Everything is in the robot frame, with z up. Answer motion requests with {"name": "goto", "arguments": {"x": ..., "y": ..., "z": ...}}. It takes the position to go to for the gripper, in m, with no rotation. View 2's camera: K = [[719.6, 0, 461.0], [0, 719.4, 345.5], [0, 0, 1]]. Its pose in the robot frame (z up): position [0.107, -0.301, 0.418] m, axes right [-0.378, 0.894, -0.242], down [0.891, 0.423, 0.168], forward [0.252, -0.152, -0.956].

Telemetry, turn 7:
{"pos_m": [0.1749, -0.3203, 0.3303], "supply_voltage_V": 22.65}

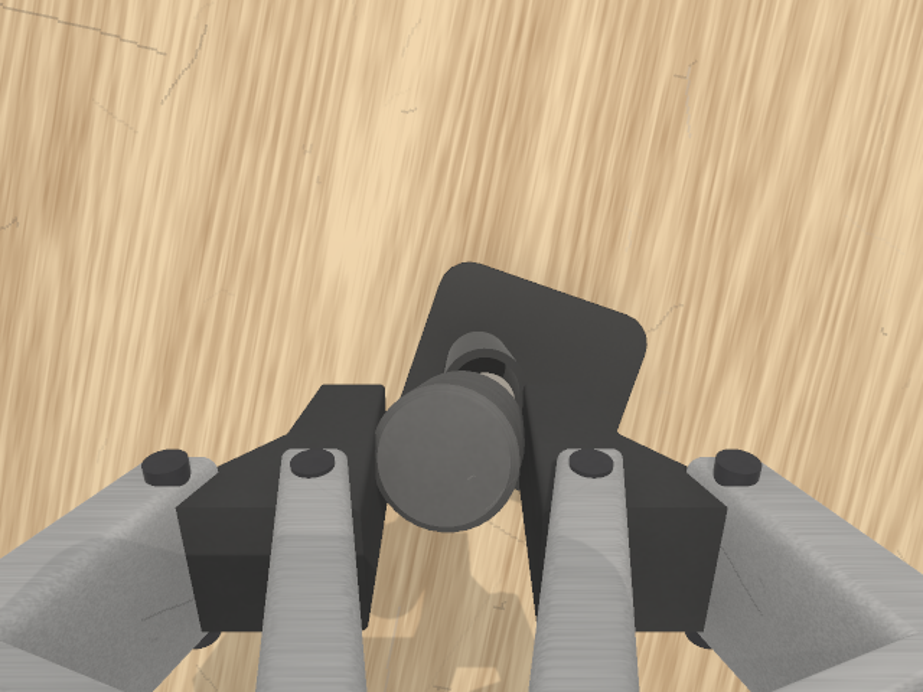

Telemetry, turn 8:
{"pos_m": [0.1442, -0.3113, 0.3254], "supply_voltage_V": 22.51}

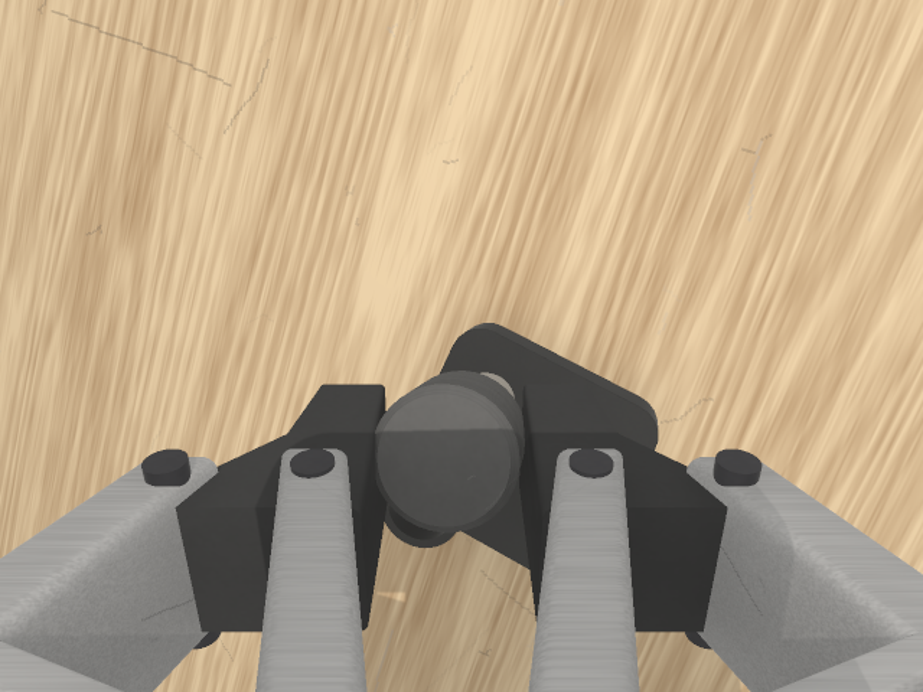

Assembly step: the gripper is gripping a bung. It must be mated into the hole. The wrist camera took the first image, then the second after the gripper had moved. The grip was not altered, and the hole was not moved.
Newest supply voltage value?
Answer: 22.51 V

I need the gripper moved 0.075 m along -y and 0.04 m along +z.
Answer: {"name": "goto", "arguments": {"x": 0.1442, "y": -0.3863, "z": 0.3654}}
